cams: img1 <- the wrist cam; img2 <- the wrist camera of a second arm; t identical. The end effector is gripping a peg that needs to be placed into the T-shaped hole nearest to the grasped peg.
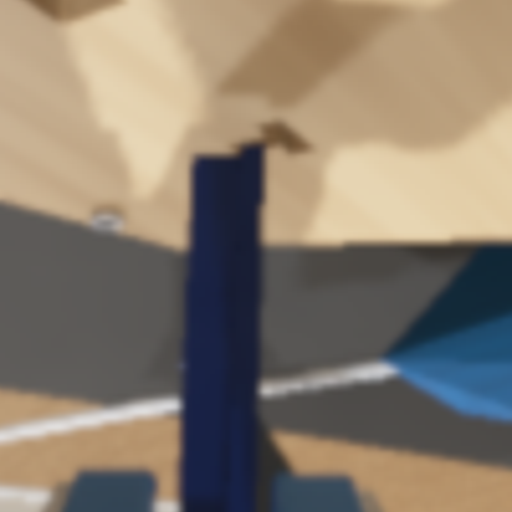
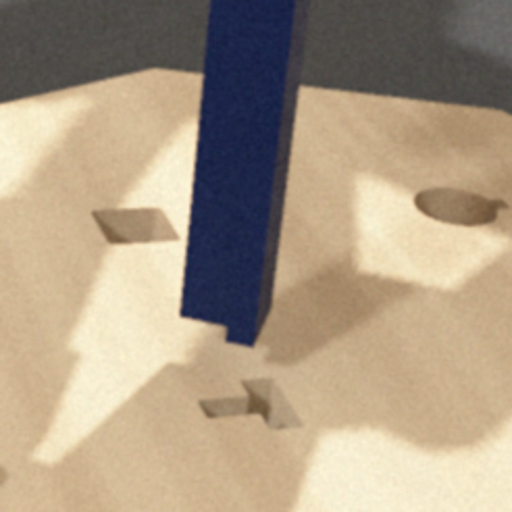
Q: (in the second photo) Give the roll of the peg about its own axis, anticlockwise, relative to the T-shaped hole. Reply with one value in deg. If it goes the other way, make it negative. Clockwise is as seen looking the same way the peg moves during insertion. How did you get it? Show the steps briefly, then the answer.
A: Across its tip, its midline runs from [181, 311] to [262, 328]
Matched to the T-shaped hole, that would run from [182, 323] to [261, 316]
So it's rolled about 32° clockwise
Answer: -32

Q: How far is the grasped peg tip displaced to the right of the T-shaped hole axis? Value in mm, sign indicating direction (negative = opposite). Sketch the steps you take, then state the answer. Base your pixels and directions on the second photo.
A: Tip at [222, 319], T-shaped hole at [245, 405]
Gap along the axis ≈ 4.9 mm
Pushed straight in, it lands at [216, 365]
Its miss has a component of 34.2 px to the left
Scale that way ≈ 10.87 px/mm
Offset = 34.2 / 10.87 = 3.1 mm
Answer: -3.1

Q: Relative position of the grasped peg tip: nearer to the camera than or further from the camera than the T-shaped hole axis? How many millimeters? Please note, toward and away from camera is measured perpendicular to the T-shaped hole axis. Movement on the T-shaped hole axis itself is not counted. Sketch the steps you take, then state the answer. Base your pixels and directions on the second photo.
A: The second photo: tip at [222, 319], T-shaped hole at [245, 405]
The first photo: tip at [228, 159], T-shaped hole at [266, 142]
Let g be the gap along the axis, d the offset away from the second photo's camera, and s the offset to the right in the second photo
s ≈ -3.1 mm
In the second photo it looks 7.5 mm out along the axis: 0.85 g + 0.53 d + 0.01 s = 7.5
In the first photo it looks 1.8 mm out along the axis: 0.89 g - 0.44 d - 0.06 s = 1.8
Solving: g = 4.9 mm, d = 6.3 mm
Answer: further, 6.3 mm

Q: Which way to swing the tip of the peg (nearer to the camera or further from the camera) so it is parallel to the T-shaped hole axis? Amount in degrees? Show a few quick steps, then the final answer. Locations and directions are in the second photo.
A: Tip at [222, 319]
20 mm back along its center line: [244, 122]
If it were straight, that would be at [246, 122]
The difference has a component of 0.5 px nearer to the camera
At about 4.59 px/mm, that's 0.5 / 4.59 = 0.1 mm
Its back end leans asin(0.1 / 20) = 0° that way
Answer: 0°
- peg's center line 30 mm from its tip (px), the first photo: [218, 435]
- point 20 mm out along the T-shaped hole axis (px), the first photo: [263, 312]
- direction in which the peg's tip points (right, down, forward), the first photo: [0.04, -0.98, 0.19]
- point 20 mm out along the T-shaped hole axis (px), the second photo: [272, 209]
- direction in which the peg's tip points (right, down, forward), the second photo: [-0.07, 0.88, 0.47]
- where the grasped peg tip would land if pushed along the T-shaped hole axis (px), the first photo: [229, 117]
